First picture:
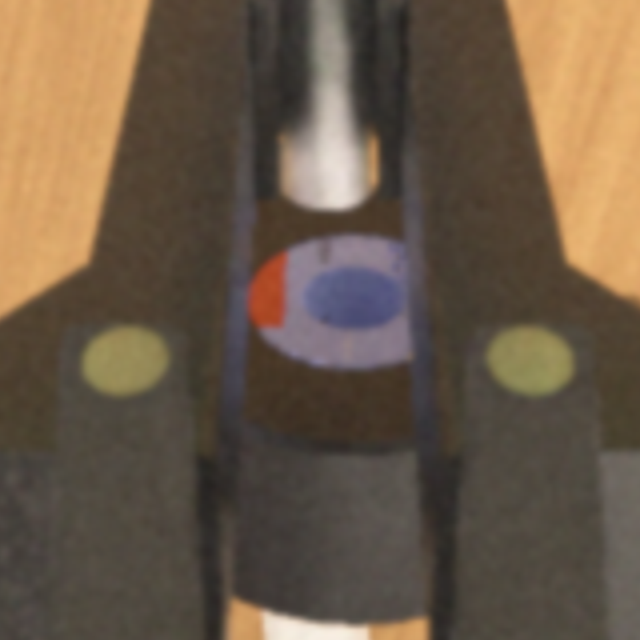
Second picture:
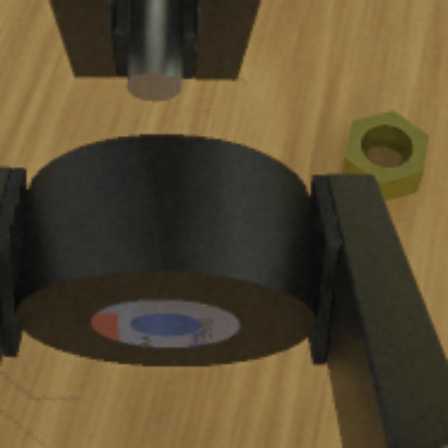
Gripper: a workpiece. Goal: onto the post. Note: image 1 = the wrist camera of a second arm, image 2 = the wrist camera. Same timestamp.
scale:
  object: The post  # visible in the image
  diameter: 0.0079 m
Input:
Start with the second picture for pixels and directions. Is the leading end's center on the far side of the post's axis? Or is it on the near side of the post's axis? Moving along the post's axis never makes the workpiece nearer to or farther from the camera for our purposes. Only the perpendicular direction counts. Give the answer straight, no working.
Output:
Far side
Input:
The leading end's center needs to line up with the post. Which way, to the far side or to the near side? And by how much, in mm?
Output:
4.8 mm to the near side
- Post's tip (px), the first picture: (328, 182)
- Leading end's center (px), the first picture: (353, 297)
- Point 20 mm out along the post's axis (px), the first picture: (328, 375)
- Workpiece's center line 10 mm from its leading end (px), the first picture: (353, 387)
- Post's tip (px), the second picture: (154, 87)
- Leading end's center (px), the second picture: (168, 197)
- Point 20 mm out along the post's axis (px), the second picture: (150, 214)
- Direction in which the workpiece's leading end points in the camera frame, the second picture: [0.03, -0.86, 0.50]
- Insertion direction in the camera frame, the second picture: [0.03, -0.86, 0.50]
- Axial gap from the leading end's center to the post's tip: 15.3 mm
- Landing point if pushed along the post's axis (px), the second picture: (170, 104)
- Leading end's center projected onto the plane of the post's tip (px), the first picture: (354, 151)
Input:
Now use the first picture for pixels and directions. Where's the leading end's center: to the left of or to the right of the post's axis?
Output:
Right
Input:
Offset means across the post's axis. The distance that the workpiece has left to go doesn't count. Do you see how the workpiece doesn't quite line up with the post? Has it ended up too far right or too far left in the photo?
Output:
It's ended up too far right.
